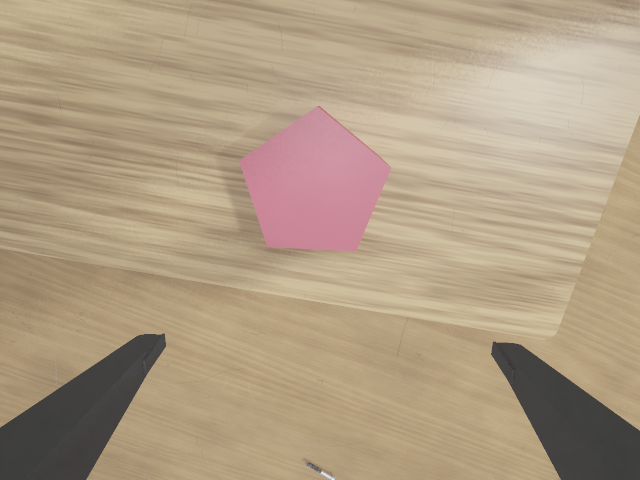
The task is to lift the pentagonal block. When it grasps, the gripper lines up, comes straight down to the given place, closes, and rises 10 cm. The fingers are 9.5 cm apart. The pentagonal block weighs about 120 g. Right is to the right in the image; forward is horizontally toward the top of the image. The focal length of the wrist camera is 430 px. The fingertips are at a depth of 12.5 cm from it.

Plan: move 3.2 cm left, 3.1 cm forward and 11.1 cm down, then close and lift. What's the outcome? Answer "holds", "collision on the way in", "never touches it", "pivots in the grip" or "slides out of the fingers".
collision on the way in

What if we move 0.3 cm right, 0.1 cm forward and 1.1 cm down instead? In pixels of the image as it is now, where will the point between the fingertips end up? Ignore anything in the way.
(337, 322)

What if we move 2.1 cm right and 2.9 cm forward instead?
(405, 251)

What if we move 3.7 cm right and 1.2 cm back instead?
(450, 382)

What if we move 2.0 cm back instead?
(327, 401)

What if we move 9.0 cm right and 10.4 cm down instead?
(503, 240)

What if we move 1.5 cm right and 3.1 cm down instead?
(369, 299)

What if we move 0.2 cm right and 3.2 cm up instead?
(335, 419)
